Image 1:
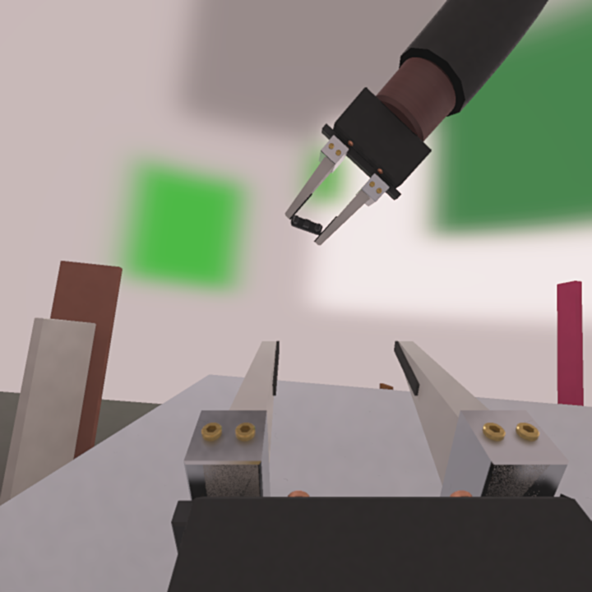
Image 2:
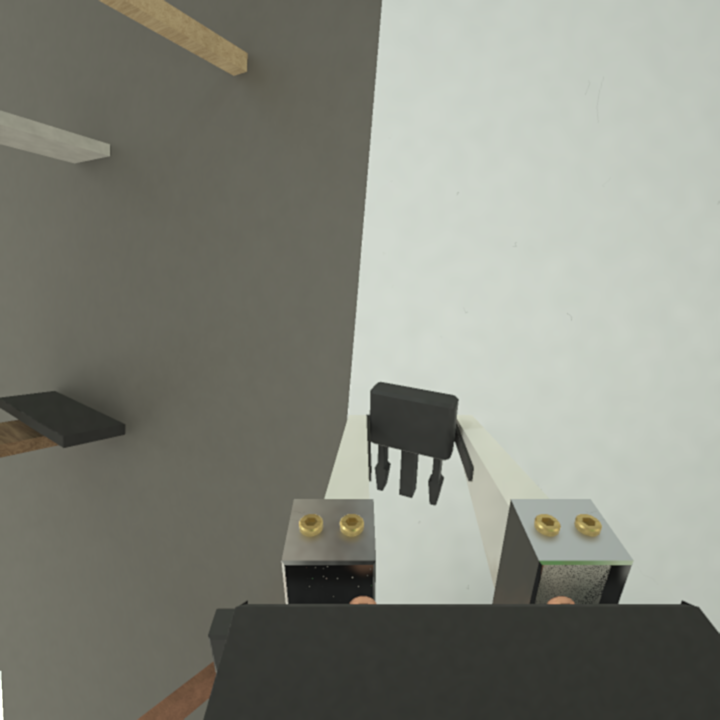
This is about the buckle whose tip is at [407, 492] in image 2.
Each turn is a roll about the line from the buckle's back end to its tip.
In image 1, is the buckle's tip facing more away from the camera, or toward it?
toward
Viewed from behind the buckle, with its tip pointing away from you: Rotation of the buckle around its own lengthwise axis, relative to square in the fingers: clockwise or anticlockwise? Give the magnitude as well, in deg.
22 degrees clockwise
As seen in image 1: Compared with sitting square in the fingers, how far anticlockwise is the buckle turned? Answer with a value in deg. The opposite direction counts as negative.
22
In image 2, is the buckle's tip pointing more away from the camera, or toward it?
away
